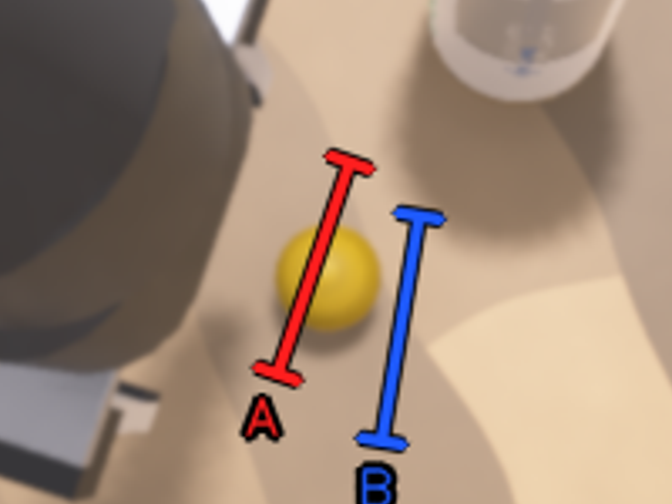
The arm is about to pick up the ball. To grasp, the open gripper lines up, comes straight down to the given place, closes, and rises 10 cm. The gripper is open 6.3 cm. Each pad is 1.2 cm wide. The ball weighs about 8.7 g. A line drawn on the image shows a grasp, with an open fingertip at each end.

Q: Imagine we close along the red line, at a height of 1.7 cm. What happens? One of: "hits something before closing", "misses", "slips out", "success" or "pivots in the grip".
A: success
